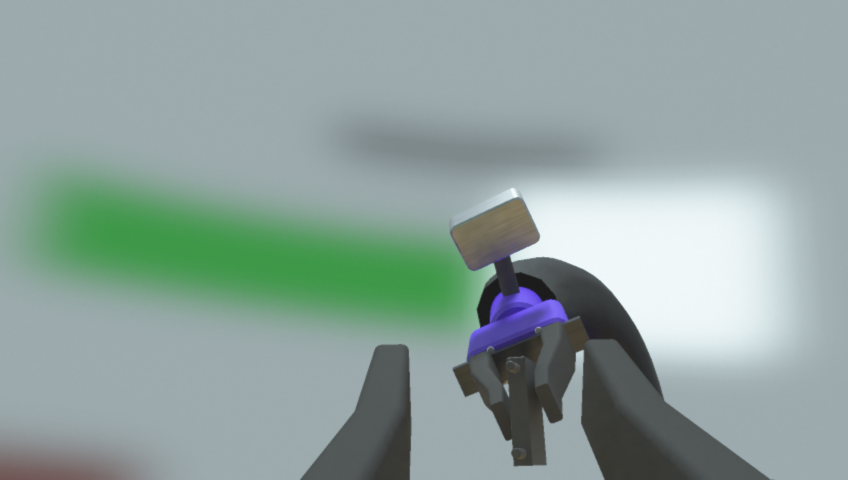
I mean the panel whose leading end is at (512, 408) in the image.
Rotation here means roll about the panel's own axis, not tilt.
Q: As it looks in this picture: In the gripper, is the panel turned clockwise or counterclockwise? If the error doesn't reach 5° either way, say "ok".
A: Clockwise

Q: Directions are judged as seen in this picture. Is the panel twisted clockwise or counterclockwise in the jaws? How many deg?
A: 18° clockwise

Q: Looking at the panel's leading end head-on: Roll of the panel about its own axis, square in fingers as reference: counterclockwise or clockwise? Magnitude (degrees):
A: 18° clockwise
